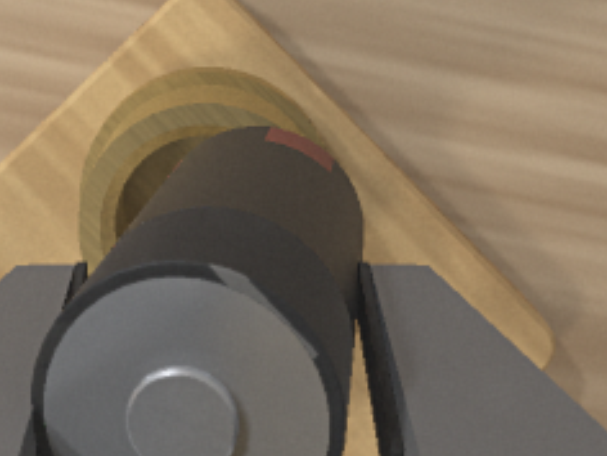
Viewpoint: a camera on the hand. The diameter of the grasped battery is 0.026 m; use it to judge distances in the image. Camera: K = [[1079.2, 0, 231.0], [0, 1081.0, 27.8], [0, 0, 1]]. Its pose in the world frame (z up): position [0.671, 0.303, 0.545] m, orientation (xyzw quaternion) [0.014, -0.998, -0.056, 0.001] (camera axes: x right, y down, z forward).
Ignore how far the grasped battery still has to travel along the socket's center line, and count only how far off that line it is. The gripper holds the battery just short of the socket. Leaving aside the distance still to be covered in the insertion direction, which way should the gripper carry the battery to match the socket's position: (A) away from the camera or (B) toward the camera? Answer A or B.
A

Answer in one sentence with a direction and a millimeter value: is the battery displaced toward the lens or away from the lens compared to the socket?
It is displaced 6 mm toward the lens.

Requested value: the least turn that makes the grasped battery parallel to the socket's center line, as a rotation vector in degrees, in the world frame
[1, -9, 0]

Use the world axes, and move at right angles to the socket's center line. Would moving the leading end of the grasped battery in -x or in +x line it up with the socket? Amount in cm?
+x, 0.7 cm

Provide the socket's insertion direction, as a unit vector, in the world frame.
[0.00, 0.00, -1.00]

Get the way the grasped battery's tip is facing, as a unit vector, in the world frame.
[-0.15, -0.02, -0.99]

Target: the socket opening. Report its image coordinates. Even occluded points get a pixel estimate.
(205, 228)

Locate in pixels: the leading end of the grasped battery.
(260, 226)

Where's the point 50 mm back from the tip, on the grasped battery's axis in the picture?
(183, 418)

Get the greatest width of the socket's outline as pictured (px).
183 px

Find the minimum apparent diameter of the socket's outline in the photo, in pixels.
177 px

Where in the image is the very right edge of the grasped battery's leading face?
(364, 231)

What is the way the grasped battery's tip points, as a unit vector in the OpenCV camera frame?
[0.15, -0.13, 0.98]

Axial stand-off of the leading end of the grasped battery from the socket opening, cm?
2.0 cm

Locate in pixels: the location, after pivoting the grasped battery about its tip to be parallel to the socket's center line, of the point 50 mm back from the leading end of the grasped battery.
(277, 411)

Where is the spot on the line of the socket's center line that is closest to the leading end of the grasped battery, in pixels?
(201, 274)
